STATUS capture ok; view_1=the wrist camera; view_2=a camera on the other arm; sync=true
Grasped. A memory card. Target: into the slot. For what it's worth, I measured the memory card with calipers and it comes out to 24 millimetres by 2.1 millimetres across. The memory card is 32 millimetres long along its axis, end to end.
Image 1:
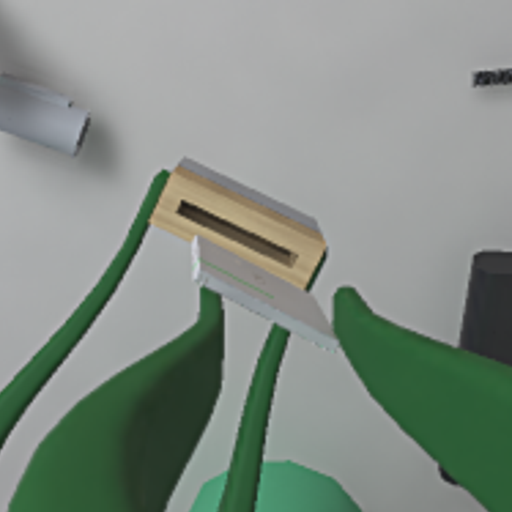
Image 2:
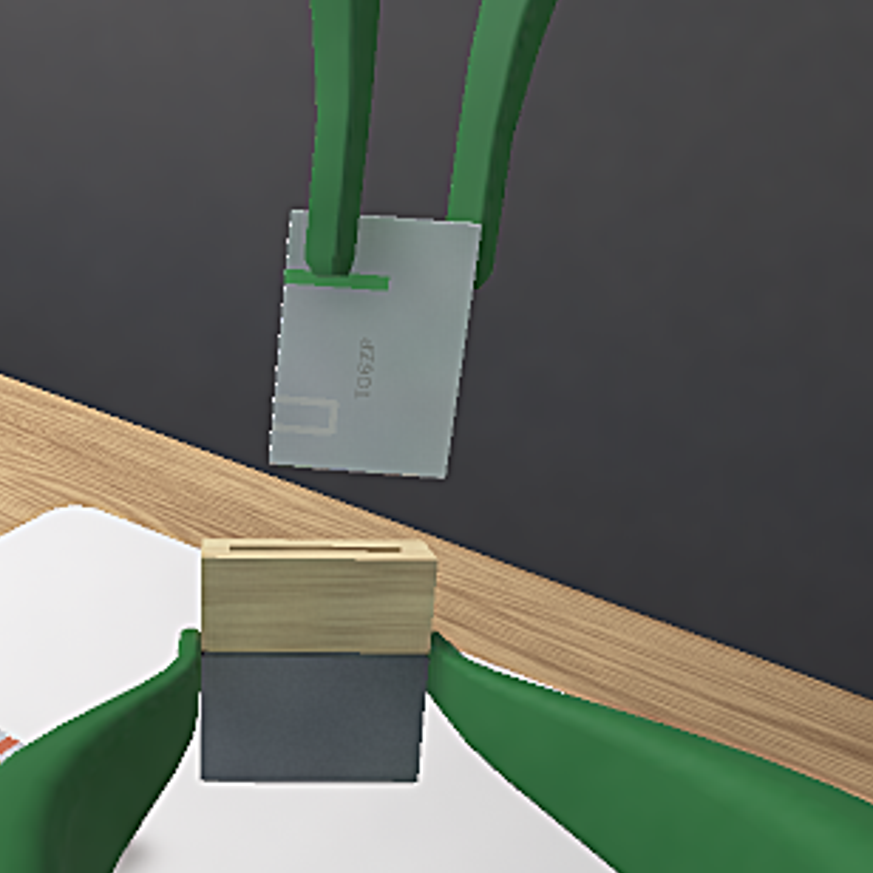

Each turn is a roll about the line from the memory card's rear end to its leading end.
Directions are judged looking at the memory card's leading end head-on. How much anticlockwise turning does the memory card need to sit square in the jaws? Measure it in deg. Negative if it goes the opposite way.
-26.9
